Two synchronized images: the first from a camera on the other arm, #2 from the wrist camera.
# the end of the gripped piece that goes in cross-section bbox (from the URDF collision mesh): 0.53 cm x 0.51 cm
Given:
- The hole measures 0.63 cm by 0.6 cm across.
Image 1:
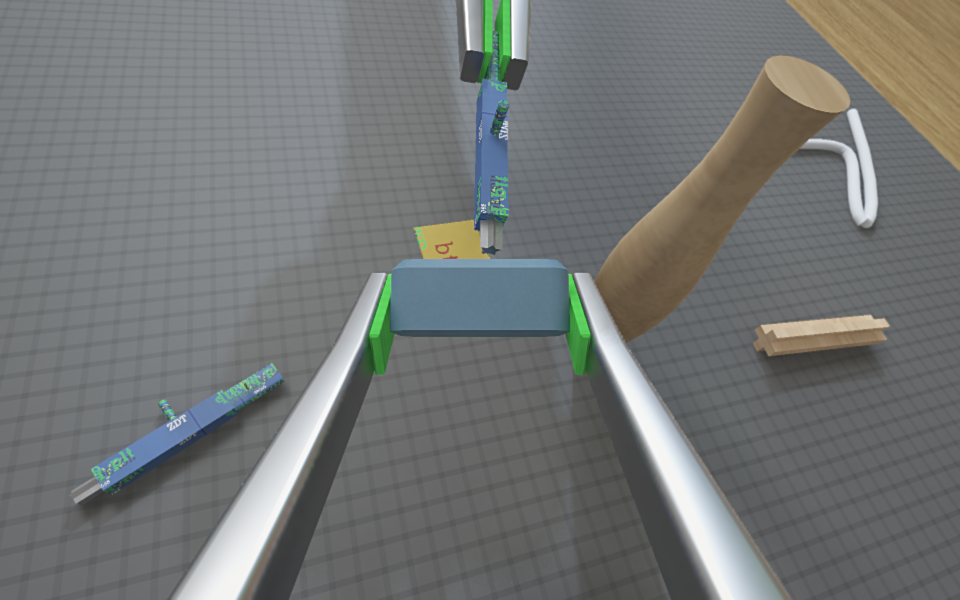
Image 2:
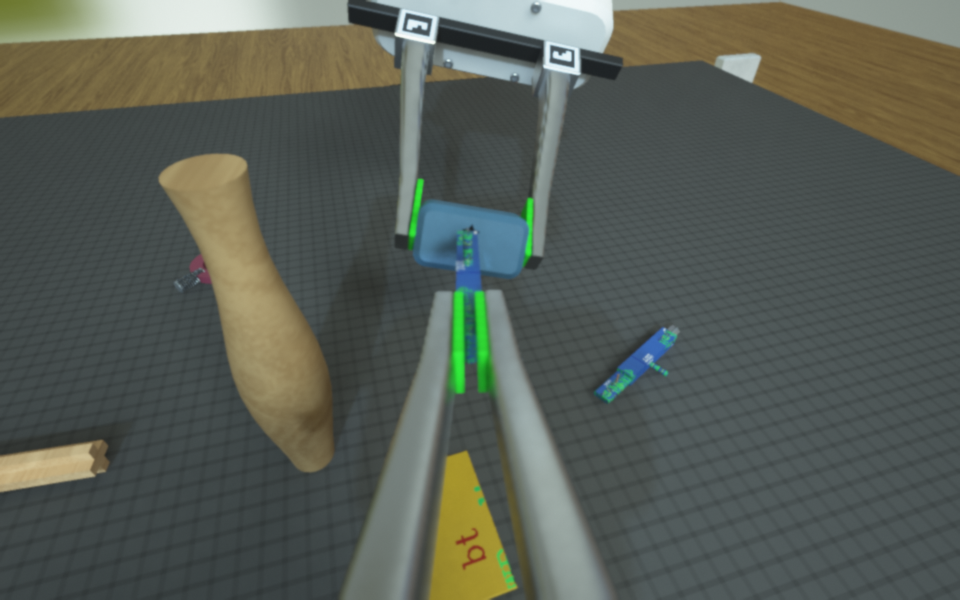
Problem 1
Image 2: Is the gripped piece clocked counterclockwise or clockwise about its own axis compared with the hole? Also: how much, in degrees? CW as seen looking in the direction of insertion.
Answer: counterclockwise, 12 deg

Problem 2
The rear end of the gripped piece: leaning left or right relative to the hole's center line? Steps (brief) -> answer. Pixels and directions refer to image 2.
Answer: Tip at [467, 234]
50 mm back along its center line: [469, 310]
If it were straight, that would be at [480, 266]
The difference has a component of 10.9 px left
At about 3.95 px/mm, that's 10.9 / 3.95 = 2.8 mm
Its rear end leans asin(2.8 / 50) = 3° that way, so its tip points right
Final answer: left

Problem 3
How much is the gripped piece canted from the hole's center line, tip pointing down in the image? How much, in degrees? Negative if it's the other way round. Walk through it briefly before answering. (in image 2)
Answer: Tip at [467, 234]
50 mm back along its center line: [469, 310]
If it were straight, that would be at [480, 266]
The difference has a component of 45.6 px down in the image
At about 3.82 px/mm, that's 45.6 / 3.82 = 11.9 mm
Its rear end leans asin(11.9 / 50) = 14° that way, so its tip points up in the image
Final answer: -14

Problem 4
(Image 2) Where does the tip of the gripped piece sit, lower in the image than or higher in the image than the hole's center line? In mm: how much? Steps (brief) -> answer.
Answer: Tip at [467, 234], hole at [470, 233]
Gap along the axis ≈ 3.3 mm
Pushed straight in, it lands at [466, 232]
Its miss has a component of 0.9 px up in the image
Scale that way ≈ 2.83 px/mm
Offset = 0.9 / 2.83 = 0.3 mm
Final answer: higher, 0.3 mm
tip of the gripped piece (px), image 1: [490, 250]
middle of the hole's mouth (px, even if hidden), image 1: [484, 264]
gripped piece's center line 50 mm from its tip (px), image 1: [491, 88]
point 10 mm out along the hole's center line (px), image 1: [484, 223]
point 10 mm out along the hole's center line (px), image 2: [472, 238]
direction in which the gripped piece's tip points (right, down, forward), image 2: [-0.03, -0.51, 0.86]
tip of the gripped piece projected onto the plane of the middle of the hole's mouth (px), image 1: [490, 264]
